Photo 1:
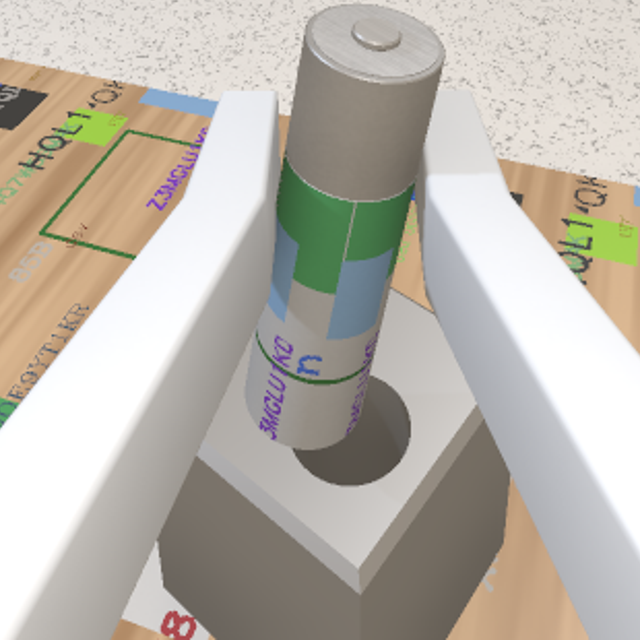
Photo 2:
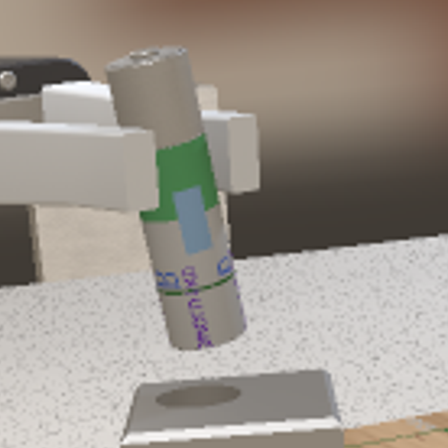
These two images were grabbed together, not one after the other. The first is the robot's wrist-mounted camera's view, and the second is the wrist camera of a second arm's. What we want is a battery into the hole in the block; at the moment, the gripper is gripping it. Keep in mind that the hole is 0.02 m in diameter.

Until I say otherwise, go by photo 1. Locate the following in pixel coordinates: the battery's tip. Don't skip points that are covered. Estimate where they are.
(303, 395)
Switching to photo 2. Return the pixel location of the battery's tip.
(208, 336)
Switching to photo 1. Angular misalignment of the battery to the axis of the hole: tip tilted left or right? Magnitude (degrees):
9° left
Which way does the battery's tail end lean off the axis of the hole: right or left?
right
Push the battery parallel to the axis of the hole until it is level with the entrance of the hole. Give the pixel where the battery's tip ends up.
(305, 448)
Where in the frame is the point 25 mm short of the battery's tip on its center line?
(328, 273)
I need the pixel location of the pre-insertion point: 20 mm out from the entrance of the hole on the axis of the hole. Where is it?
(349, 337)
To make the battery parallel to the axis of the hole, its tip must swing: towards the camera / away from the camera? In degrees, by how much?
0°
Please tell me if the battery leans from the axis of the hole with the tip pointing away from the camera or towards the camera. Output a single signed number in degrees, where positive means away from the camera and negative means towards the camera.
0
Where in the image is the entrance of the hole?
(349, 425)
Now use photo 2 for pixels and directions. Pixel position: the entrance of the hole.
(198, 396)
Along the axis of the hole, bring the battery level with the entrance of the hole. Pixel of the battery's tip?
(213, 387)
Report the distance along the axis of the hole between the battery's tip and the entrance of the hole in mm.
12.2 mm
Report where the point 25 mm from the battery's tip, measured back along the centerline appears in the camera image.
(185, 233)
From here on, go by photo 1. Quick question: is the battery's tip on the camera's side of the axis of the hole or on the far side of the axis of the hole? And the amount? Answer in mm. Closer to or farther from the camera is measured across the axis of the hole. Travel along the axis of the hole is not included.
3.6 mm to the camera's side
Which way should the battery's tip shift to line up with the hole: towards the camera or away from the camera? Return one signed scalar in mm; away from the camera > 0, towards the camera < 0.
3.6
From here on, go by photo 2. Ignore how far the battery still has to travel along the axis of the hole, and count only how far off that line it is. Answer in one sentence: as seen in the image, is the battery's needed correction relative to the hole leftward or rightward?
Its needed correction is leftward.
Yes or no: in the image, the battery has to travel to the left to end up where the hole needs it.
Yes
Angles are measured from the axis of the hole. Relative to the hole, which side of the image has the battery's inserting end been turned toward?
Right
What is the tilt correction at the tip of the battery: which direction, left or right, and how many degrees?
Left, 7°
